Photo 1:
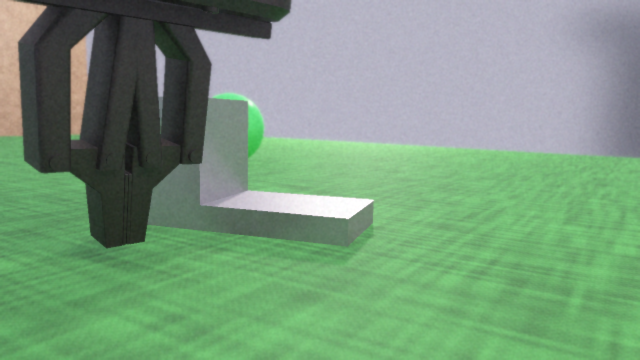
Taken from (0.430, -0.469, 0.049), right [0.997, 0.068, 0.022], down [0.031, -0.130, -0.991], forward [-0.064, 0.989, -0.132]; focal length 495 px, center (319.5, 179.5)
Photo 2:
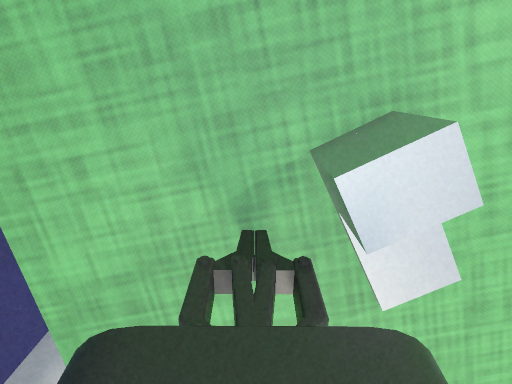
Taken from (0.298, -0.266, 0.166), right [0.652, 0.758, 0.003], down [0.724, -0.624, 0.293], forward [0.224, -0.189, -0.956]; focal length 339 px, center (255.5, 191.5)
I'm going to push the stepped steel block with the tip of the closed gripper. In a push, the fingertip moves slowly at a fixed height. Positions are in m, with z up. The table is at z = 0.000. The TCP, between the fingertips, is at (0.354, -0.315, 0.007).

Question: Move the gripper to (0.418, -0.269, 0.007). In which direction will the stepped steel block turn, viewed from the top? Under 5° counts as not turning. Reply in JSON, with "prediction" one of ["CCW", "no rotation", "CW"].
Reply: {"prediction": "CCW"}

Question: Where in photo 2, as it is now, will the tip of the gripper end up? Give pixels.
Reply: (397, 271)

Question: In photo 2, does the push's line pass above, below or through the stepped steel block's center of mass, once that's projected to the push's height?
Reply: Below it
